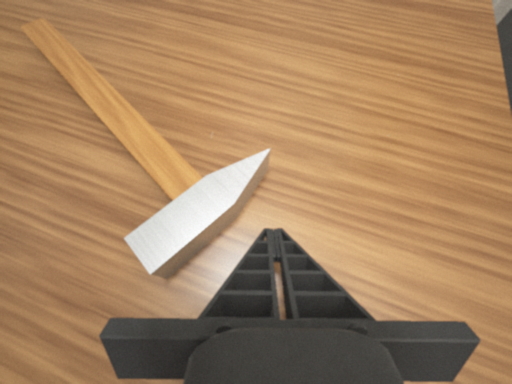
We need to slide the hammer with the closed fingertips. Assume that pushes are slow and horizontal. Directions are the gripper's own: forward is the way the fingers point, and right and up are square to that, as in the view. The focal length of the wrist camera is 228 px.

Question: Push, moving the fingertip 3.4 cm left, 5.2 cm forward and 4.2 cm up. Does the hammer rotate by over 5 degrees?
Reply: Yes

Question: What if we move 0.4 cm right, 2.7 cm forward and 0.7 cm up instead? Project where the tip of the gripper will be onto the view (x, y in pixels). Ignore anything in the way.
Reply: (277, 196)

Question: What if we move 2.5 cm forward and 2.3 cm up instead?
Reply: (272, 174)
